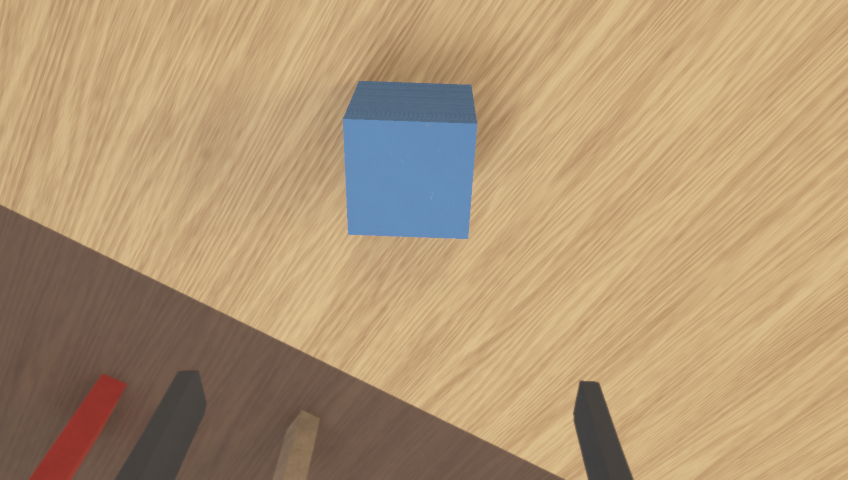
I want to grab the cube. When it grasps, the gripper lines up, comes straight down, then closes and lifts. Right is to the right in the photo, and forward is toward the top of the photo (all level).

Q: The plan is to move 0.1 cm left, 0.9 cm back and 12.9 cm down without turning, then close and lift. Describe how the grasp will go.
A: The fingers miss it, and close on air.

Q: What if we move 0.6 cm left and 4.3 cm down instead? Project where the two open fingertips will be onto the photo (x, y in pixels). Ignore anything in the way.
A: (233, 283) and (529, 290)

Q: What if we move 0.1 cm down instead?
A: (204, 383) and (575, 393)

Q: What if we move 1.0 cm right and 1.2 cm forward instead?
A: (235, 351) and (626, 361)

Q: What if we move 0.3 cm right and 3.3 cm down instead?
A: (252, 305) and (564, 312)

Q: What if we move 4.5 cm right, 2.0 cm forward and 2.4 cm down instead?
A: (392, 268) and (745, 276)

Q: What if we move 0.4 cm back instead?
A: (206, 399) and (574, 409)

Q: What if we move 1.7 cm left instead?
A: (134, 385) and (506, 395)

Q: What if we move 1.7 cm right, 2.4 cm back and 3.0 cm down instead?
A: (305, 372) and (602, 380)
